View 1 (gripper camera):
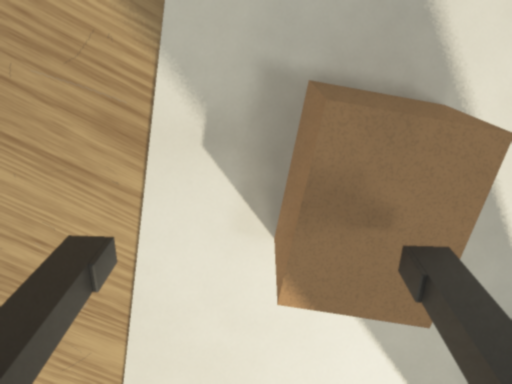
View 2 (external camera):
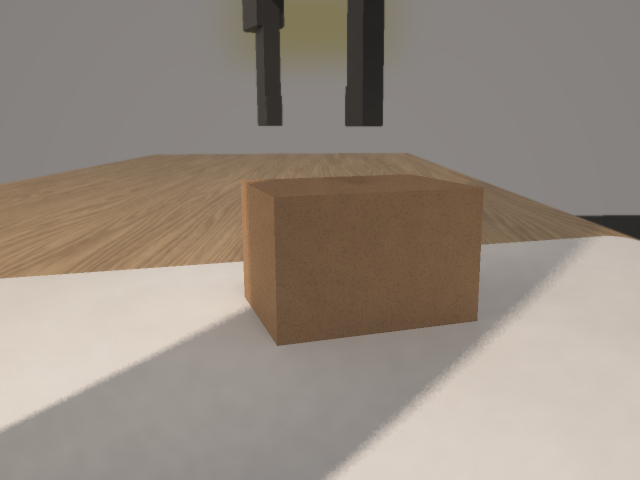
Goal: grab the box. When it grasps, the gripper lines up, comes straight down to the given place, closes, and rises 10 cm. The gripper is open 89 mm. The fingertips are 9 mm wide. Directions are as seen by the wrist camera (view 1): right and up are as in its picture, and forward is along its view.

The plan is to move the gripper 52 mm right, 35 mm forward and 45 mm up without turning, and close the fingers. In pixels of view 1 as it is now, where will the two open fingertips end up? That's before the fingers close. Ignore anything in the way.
(276, 126) and (497, 132)

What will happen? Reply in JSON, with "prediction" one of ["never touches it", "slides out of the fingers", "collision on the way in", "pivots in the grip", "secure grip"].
{"prediction": "secure grip"}

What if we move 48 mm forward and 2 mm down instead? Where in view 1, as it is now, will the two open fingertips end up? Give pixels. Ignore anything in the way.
(155, 237) and (359, 244)

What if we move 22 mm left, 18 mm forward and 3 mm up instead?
(73, 233) and (320, 241)

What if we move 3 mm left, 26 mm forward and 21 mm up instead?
(132, 183) and (366, 190)

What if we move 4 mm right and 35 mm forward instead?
(156, 237) and (376, 244)
